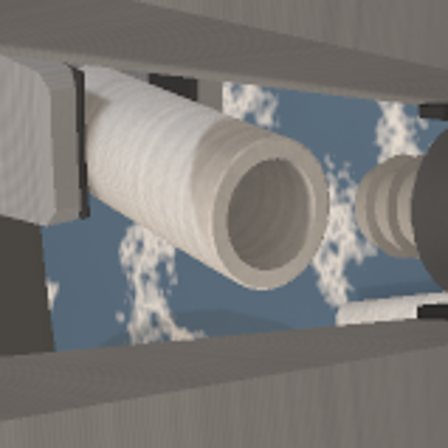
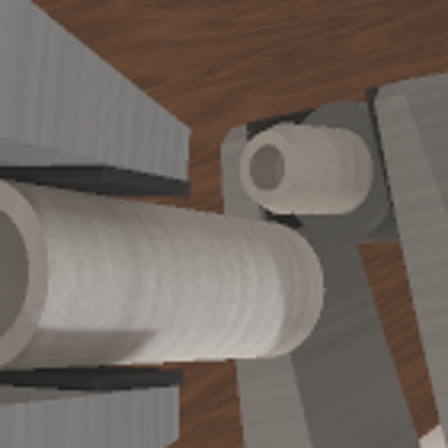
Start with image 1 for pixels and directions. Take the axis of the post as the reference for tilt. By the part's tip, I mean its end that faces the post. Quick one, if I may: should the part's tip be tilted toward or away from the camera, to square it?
Away
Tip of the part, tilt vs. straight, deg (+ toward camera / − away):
2°
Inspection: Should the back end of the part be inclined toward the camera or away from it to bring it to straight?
The back end should be inclined 2° toward the camera.
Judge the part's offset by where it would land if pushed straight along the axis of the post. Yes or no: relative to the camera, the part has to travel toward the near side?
No
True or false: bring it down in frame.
False
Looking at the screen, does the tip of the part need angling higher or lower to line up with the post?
Higher
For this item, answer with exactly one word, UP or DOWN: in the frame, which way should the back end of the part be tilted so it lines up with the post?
DOWN
